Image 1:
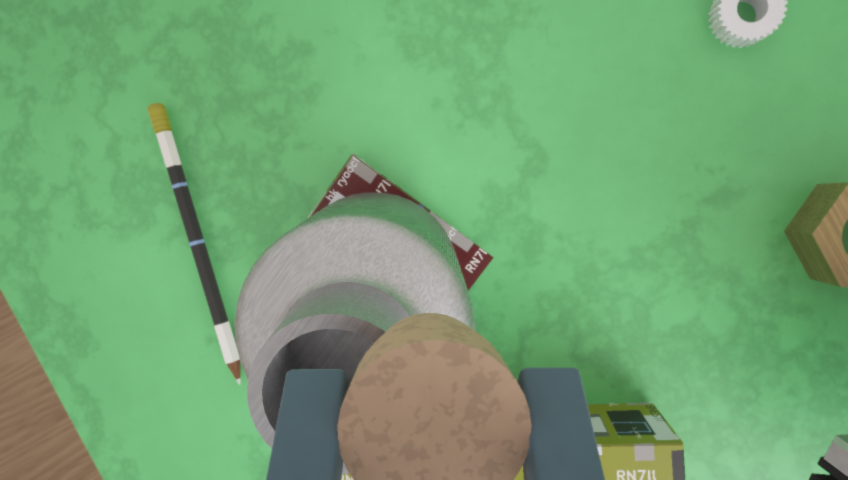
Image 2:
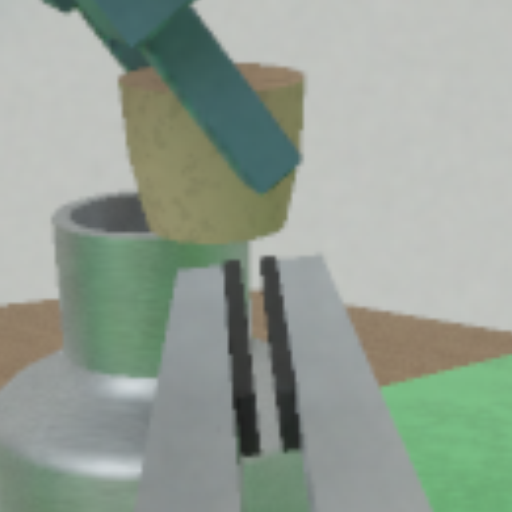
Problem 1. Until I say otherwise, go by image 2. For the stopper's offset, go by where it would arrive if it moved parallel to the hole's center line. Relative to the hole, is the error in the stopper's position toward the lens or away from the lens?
Toward the lens

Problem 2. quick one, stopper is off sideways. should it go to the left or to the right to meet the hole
to the left

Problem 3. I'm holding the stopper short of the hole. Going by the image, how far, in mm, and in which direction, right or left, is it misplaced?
12.9 mm, right

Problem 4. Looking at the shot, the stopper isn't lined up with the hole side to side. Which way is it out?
Right
